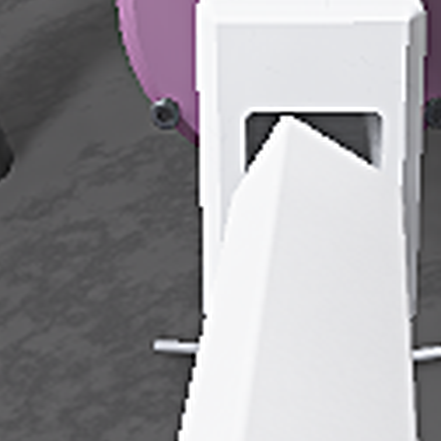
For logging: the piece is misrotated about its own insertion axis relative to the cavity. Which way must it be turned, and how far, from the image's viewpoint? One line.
counterclockwise 32 degrees

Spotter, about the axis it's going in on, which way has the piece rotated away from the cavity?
Clockwise

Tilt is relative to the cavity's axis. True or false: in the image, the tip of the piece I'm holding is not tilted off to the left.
True

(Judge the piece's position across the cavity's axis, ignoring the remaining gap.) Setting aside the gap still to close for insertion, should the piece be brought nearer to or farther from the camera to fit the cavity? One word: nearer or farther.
farther

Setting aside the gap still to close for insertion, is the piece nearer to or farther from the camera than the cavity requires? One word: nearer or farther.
nearer
